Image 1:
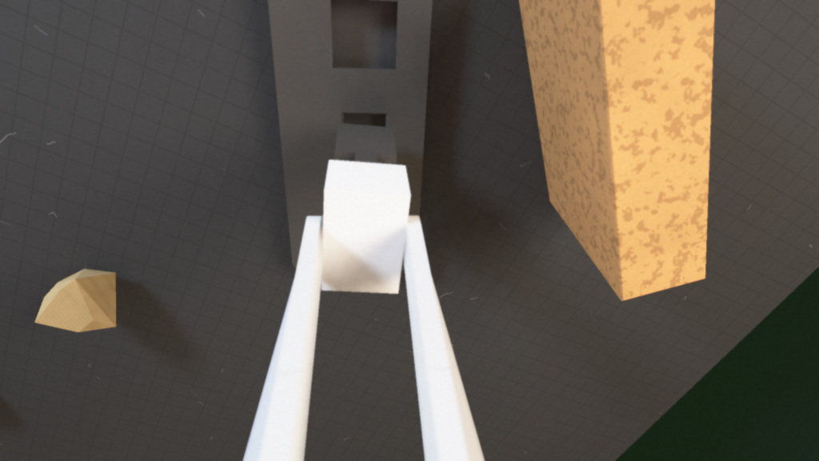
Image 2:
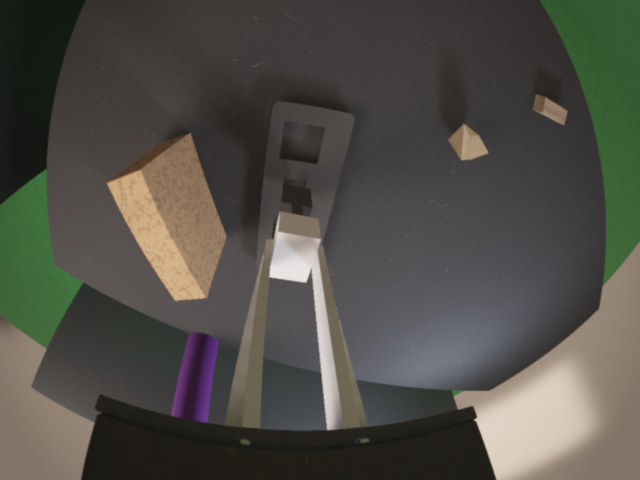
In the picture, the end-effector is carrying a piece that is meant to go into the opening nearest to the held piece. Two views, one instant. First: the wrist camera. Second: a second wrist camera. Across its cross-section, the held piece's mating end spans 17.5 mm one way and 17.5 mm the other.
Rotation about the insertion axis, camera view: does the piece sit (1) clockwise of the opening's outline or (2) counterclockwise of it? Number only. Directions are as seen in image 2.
1

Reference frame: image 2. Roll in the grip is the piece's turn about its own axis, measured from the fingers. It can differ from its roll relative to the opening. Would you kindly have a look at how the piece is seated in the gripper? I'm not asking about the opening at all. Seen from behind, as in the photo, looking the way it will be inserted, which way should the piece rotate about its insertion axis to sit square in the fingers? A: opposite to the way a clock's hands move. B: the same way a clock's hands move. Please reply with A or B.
A

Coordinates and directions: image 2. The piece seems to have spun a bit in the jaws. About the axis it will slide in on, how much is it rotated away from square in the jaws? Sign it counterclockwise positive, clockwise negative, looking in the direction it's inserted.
-4°
